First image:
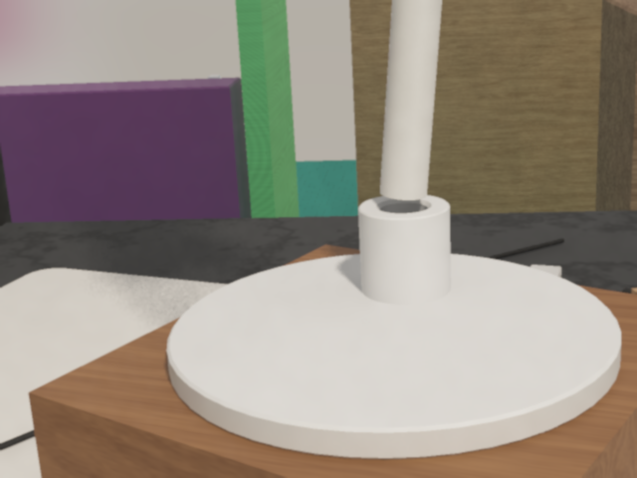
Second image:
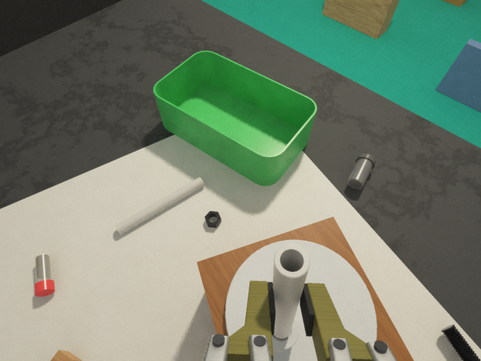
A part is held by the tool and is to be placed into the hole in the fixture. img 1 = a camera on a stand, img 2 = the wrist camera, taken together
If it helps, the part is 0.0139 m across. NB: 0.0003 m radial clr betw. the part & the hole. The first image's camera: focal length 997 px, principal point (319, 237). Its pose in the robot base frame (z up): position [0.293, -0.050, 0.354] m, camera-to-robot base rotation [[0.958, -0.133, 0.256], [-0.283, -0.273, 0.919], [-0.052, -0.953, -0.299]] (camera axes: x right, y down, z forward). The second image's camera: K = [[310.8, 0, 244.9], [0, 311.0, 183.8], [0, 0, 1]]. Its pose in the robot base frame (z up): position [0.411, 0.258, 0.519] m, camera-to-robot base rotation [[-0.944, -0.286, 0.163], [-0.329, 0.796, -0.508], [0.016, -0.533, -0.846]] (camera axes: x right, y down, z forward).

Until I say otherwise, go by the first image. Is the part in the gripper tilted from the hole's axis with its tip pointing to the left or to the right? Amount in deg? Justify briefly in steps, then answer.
Tip at (403, 193)
50 mm back along its center line: (415, 22)
If it were straight, that would be at (398, 22)
The difference has a component of 17.0 px to the right
At about 3.56 px/mm, that's 17.0 / 3.56 = 4.8 mm
Its top leans asin(4.8 / 50) = 6° that way, so its tip points to the left
Answer: 6° left

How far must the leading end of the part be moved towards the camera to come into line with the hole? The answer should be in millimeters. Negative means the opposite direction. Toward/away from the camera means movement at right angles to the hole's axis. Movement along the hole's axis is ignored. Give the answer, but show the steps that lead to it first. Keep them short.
Tip at (403, 193), hole at (403, 205)
Gap along the axis ≈ 3.6 mm
Pushed straight in, it lands at (403, 205)
Its miss has a component of 0.0 px further from the camera
Scale that way ≈ 0.91 px/mm
Offset = 0.0 / 0.91 = 0.0 mm
Answer: 0.0

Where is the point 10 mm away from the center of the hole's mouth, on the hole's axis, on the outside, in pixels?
(402, 173)

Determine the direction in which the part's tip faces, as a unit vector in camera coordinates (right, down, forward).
[-0.04, 0.95, 0.30]

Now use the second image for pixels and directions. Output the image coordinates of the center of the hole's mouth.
(280, 328)

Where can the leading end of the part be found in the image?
(281, 328)

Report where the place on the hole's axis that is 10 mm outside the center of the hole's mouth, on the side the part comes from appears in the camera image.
(282, 326)

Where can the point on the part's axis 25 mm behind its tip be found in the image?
(282, 320)

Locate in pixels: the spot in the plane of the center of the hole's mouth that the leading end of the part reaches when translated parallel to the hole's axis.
(280, 328)

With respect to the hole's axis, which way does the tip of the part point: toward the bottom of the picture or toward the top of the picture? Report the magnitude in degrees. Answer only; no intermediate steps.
3° down

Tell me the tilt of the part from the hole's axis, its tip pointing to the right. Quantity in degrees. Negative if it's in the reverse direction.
4

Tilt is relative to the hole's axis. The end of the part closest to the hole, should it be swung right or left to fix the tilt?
It should be swung left.
